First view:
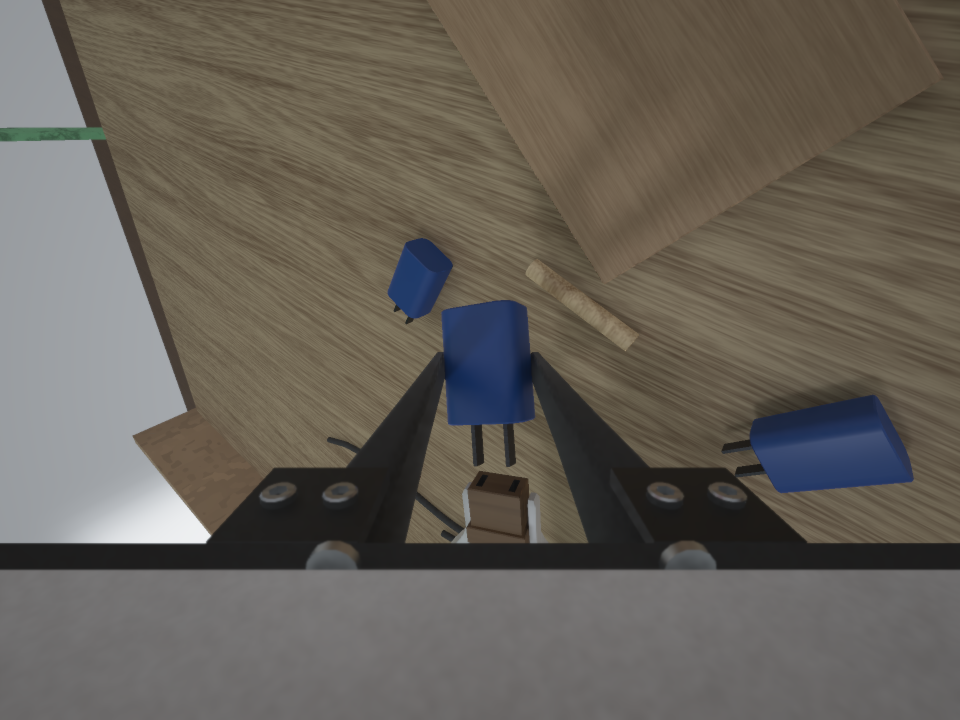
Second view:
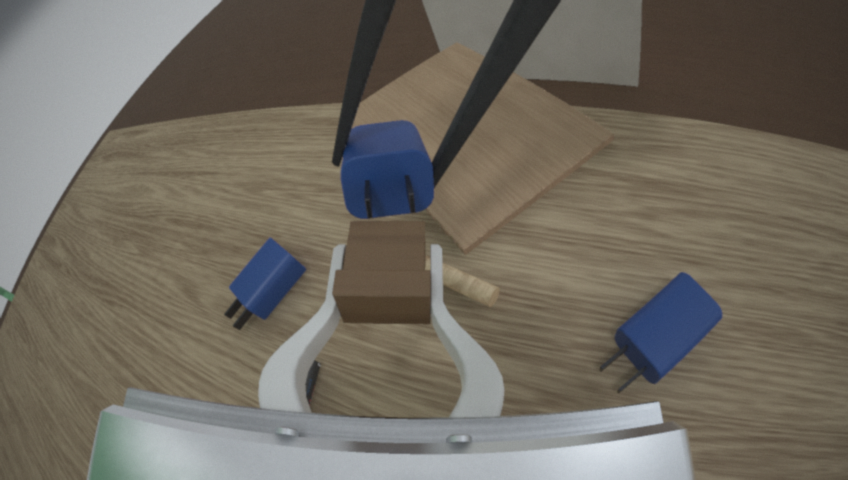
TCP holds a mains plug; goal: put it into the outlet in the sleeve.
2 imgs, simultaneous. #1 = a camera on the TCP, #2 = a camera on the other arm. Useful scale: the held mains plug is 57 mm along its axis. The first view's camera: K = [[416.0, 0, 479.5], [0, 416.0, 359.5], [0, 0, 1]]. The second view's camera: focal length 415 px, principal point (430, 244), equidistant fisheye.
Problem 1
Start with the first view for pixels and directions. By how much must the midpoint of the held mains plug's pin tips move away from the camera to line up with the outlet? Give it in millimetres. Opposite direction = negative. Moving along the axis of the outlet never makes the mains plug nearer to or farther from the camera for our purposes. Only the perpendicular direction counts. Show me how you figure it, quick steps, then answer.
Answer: The first view: leading end at (494, 465), outlet at (498, 483)
The second view: leading end at (390, 206), outlet at (389, 234)
Let g be the gap along the axis, d the offset away from the first view's camera, and s the offset to the right in the first view
s ≈ -0.7 mm
In the first view it looks 6.2 mm out along the axis: 0.81 g + 0.59 d = 6.2
In the second view it looks 8.0 mm out along the axis: 0.79 g - 0.6 d - 0.15 s = 8.0
Solving: g = 8.8 mm, d = -1.6 mm
So: 1.6
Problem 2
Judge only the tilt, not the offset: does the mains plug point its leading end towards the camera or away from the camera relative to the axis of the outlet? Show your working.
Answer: If it were straight, the mains plug would be seen about 56° from end-on
It's seen about 80° from end-on
Its tail end leans 80 - 56 = 24° away from the camera, so its leading end points towards the camera
So: towards
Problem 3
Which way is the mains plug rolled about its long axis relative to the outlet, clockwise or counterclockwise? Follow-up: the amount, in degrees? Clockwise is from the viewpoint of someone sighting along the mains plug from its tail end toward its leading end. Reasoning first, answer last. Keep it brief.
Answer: Across its leading end, its midline runs from (477, 465) to (513, 465)
Matched to the outlet, that would run from (476, 465) to (513, 465)
So it's rolled about 2° clockwise
So: 2 deg clockwise
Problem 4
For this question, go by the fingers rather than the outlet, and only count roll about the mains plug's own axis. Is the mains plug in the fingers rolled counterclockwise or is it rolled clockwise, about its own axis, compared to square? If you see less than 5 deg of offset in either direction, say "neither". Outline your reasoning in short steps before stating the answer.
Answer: Across its leading end, its midline runs from (477, 465) to (513, 465)
Square in the fingers, that would run from (475, 466) to (514, 464)
So it's rolled about 25° clockwise
So: clockwise
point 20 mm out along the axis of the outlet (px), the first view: (494, 435)
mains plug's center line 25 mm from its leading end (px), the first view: (490, 396)
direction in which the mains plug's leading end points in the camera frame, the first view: [0.07, 0.99, -0.08]
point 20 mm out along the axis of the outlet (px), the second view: (393, 183)
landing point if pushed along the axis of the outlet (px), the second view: (388, 230)
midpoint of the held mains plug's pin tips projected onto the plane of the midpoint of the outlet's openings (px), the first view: (496, 485)
